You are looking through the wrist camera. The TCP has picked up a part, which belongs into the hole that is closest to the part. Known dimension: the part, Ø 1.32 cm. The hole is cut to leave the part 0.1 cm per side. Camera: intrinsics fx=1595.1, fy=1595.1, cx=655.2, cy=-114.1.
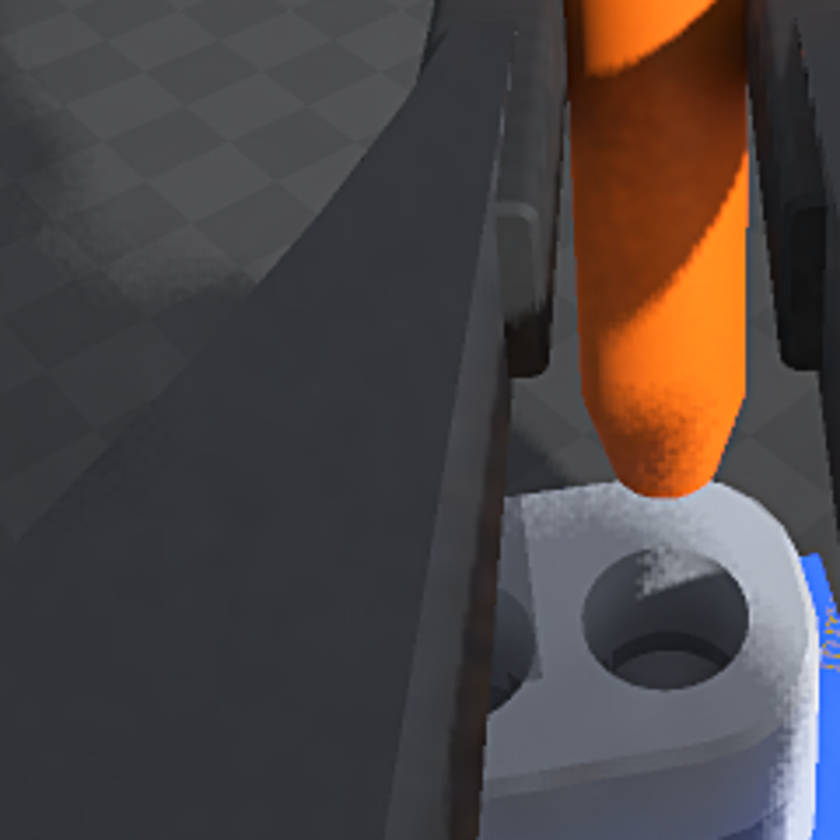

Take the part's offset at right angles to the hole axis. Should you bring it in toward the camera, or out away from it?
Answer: Out away from it
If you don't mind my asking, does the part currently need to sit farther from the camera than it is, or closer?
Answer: farther
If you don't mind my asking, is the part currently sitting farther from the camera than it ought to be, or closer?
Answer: closer
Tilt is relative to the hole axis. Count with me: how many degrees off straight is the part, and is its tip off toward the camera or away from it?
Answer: 3 degrees, toward the camera.
